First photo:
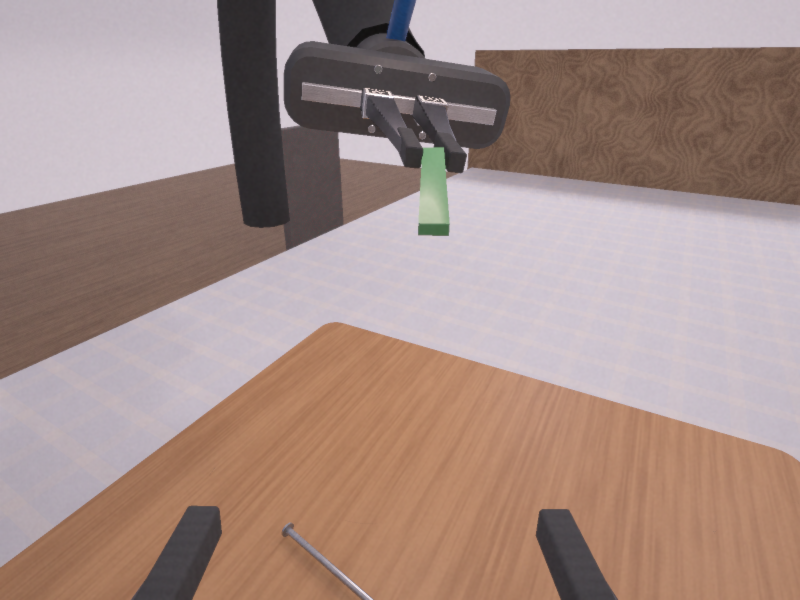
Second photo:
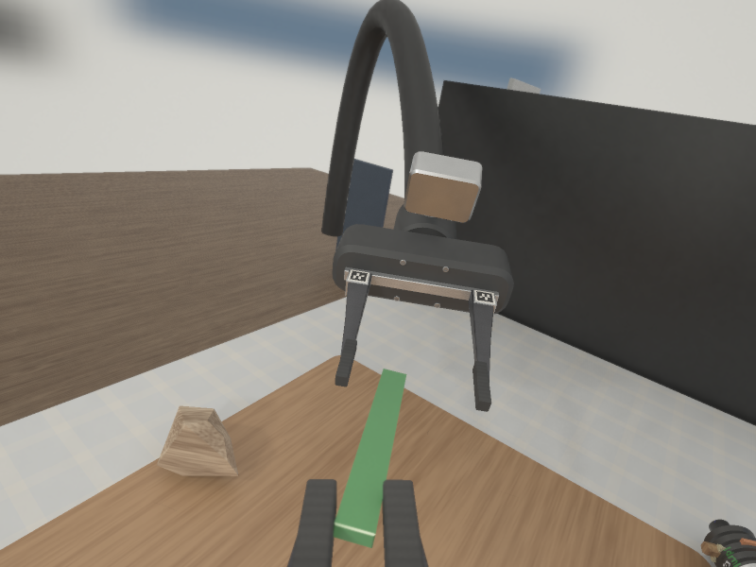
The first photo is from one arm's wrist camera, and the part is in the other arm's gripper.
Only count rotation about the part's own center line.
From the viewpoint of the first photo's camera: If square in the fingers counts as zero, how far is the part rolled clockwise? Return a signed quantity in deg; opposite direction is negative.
-9
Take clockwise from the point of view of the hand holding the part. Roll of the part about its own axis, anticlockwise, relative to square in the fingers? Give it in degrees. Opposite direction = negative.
-9
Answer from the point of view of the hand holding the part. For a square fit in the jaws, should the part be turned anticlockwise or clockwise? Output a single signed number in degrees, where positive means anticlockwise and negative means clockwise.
+9
